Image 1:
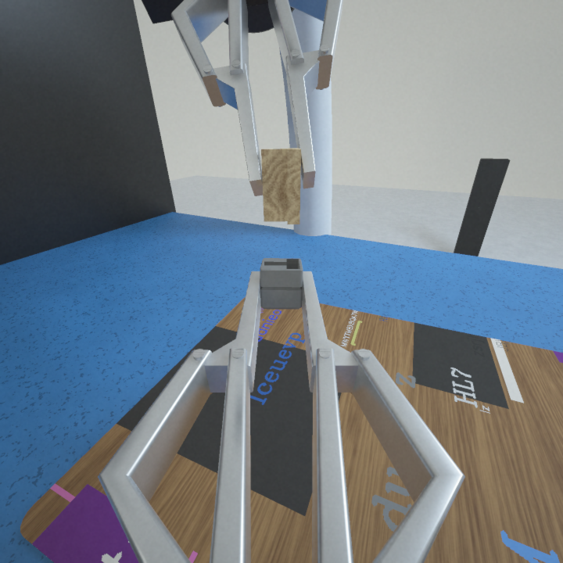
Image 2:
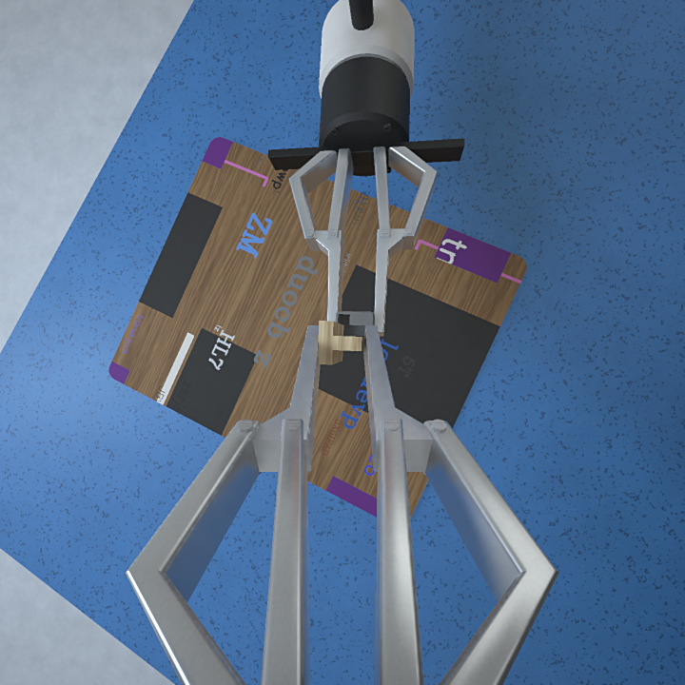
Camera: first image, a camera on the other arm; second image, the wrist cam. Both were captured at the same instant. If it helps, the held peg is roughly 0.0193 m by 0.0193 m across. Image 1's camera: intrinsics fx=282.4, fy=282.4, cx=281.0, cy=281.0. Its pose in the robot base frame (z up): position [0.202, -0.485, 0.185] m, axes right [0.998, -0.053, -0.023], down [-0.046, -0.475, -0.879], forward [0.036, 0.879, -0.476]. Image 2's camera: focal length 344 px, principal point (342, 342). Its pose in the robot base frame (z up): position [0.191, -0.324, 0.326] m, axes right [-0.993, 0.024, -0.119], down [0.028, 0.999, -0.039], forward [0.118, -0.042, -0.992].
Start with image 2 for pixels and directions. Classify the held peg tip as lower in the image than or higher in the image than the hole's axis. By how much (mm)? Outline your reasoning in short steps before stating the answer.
Leading end at (348, 343), hole at (353, 331)
Gap along the axis ≈ 23.7 mm
Pushed straight in, it lands at (354, 339)
Its miss has a component of 8.3 px toward the bottom of the picture
Scale that way ≈ 1.63 px/mm
Offset = 8.3 / 1.63 = 5.1 mm
Answer: 5.1 mm lower

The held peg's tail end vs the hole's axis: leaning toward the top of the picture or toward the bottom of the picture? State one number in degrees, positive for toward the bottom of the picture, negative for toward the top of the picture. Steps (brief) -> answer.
Leading end at (348, 343)
30 mm back along its center line: (341, 343)
If it were straight, that would be at (340, 350)
The difference has a component of 6.9 px toward the top of the picture
At about 2.18 px/mm, that's 6.9 / 2.18 = 3.2 mm
Its tail end leans asin(3.2 / 30) = 6° that way, so its leading end points toward the bottom of the picture
Answer: -6

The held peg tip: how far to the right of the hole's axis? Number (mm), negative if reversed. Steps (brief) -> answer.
Leading end at (348, 343), hole at (353, 331)
Gap along the axis ≈ 23.7 mm
Pushed straight in, it lands at (354, 339)
Its miss has a component of 0.0 px to the right
Scale that way ≈ 1.63 px/mm
Offset = 0.0 / 1.63 = 0.0 mm
Answer: 0.0
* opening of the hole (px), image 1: (281, 263)
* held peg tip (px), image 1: (281, 220)
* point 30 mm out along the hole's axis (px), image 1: (281, 209)
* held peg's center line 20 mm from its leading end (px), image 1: (281, 182)
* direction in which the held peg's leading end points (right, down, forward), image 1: [0.01, 0.90, 0.44]
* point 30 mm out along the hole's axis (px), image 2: (347, 334)
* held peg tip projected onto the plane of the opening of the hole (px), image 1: (281, 261)
